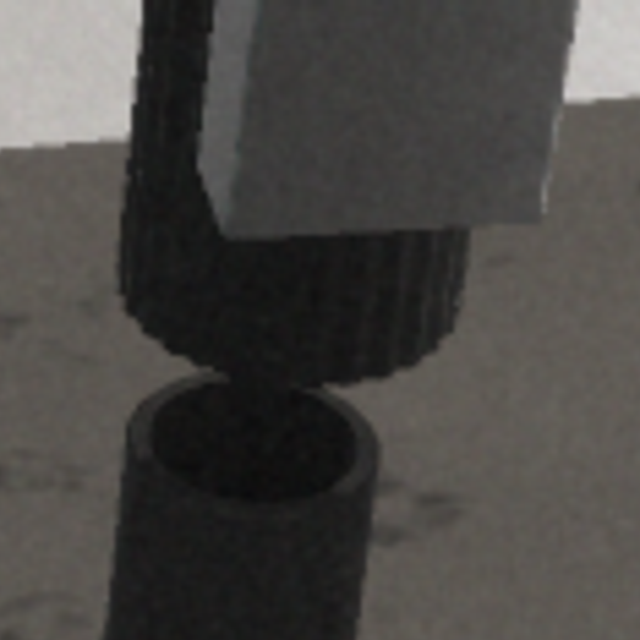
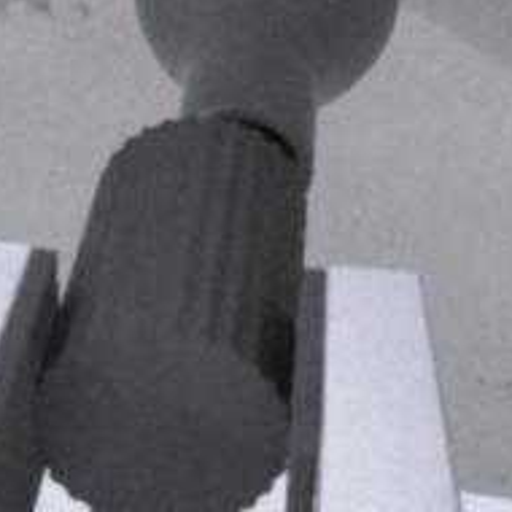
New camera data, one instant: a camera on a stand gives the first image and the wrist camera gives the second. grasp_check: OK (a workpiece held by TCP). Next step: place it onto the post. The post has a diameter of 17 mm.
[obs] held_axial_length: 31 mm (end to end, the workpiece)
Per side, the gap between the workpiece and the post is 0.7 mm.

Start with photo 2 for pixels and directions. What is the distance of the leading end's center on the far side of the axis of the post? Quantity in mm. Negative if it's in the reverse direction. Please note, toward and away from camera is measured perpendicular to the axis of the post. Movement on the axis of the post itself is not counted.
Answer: -1.7
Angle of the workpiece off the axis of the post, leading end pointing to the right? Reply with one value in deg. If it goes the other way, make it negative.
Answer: 0
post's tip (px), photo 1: [253, 440]
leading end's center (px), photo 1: [288, 288]
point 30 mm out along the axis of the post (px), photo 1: [299, 55]
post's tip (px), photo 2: [240, 169]
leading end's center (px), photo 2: [202, 205]
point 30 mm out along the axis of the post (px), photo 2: [212, 362]
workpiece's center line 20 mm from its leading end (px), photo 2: [177, 340]
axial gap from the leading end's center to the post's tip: 9.7 mm
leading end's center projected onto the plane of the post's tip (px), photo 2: [212, 152]
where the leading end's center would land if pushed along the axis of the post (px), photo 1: [273, 409]
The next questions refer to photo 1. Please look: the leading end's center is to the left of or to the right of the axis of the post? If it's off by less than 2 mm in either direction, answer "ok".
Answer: ok
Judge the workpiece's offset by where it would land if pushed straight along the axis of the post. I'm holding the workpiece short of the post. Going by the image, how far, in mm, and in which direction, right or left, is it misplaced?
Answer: 1.1 mm, right
